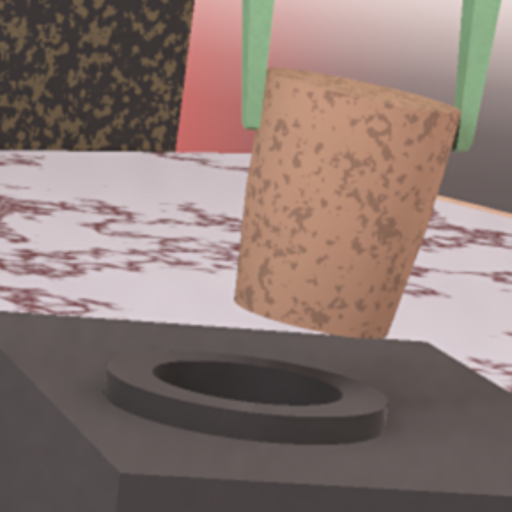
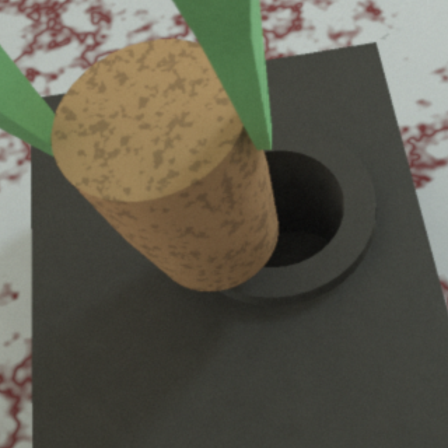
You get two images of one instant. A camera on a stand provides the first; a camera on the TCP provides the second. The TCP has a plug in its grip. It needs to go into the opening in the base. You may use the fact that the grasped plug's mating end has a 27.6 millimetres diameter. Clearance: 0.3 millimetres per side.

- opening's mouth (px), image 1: [247, 382]
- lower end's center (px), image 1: [310, 316]
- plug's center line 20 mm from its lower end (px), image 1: [341, 187]
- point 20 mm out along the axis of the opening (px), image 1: [265, 248]
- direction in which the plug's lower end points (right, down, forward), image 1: [-0.20, 0.95, 0.22]
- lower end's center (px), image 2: [217, 235]
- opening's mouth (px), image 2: [276, 206]
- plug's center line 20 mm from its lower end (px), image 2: [181, 174]
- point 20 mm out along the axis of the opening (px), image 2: [262, 147]
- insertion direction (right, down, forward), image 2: [0.03, 0.40, 0.91]
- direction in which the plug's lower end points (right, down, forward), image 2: [0.12, 0.41, 0.91]
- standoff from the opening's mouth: 8.7 mm
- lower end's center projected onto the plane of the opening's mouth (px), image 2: [225, 256]
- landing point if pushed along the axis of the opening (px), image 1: [302, 373]
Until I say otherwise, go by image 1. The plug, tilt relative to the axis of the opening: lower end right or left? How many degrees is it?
5° left
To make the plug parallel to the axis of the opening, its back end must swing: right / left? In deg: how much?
5° left
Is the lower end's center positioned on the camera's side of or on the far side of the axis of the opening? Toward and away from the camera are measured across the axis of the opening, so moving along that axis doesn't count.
far side
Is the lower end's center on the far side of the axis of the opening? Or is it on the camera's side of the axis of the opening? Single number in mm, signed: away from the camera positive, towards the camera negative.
12.8
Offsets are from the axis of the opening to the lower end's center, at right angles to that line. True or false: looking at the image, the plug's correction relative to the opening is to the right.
False
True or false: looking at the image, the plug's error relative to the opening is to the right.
True
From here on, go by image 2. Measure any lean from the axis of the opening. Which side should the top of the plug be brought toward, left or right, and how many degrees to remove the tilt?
Right, 5°
